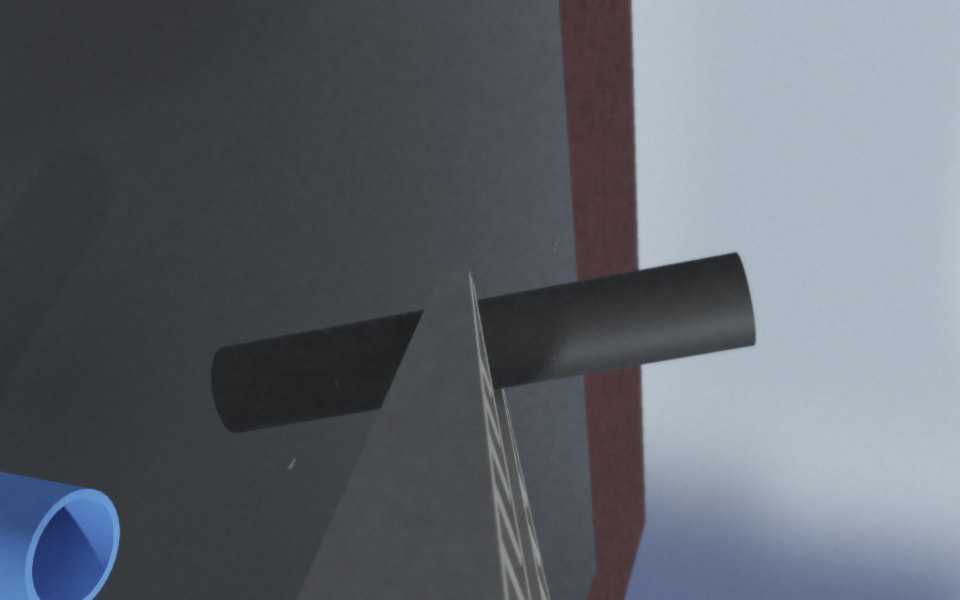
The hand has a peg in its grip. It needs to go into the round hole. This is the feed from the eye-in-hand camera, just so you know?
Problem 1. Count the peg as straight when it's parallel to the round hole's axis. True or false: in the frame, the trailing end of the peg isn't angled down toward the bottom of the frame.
True
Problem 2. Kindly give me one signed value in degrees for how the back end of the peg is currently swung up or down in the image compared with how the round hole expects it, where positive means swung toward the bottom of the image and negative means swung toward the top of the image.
-17°
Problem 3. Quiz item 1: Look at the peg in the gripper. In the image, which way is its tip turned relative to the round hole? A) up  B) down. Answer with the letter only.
B
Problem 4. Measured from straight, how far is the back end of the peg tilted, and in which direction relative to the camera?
7°, away from the camera
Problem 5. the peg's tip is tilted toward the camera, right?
yes
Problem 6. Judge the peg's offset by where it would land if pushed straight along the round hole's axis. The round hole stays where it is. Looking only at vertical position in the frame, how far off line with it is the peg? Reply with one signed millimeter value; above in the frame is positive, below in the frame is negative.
+28.7 mm
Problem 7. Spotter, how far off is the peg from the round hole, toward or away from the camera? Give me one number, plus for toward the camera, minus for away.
-13.9 mm
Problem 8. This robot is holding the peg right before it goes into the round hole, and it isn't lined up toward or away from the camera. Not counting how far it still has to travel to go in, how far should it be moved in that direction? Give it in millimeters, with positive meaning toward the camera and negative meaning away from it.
+13.9 mm
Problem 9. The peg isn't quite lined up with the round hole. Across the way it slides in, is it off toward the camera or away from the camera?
away
